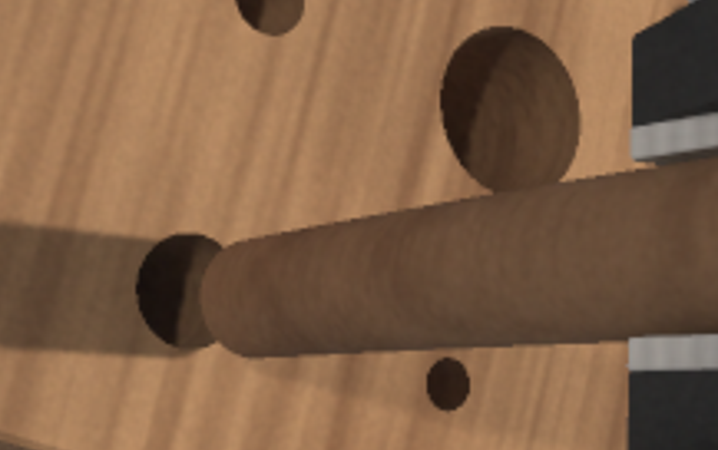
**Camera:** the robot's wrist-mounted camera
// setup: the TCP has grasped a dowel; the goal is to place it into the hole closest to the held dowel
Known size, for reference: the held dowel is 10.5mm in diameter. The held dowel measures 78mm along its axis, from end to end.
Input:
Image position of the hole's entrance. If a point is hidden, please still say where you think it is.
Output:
(190, 291)

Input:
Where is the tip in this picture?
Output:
(254, 298)

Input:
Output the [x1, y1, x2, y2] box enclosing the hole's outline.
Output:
[136, 232, 242, 349]

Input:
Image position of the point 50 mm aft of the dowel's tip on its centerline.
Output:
(638, 256)

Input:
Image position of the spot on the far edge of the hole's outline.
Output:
(242, 284)

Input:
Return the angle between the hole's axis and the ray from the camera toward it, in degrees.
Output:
26 degrees

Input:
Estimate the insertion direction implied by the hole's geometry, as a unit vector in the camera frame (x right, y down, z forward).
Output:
[-0.47, -0.09, 0.88]

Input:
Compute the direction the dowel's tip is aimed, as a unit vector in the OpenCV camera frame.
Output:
[-0.47, -0.08, 0.88]

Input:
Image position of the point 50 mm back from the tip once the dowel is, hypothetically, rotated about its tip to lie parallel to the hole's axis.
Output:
(637, 256)

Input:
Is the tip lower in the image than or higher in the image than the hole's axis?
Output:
lower

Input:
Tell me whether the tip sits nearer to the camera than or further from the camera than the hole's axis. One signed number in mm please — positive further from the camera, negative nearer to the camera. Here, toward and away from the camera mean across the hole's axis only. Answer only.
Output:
2

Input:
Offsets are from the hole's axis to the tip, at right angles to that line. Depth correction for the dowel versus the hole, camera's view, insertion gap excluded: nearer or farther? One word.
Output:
nearer
